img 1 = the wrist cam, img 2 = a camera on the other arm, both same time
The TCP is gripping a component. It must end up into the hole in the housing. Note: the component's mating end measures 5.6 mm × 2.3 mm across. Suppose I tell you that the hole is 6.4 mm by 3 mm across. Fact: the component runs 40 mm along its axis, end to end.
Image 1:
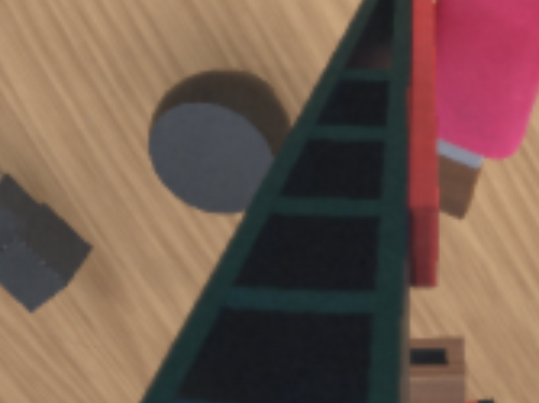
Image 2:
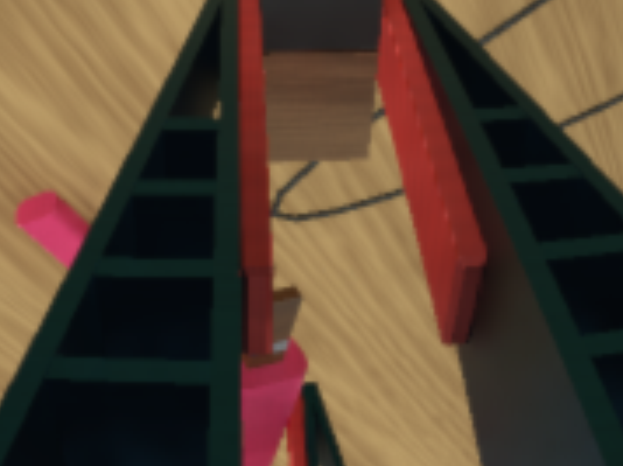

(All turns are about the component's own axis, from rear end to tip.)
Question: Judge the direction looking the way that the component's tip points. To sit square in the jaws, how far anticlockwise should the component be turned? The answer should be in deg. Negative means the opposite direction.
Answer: 24
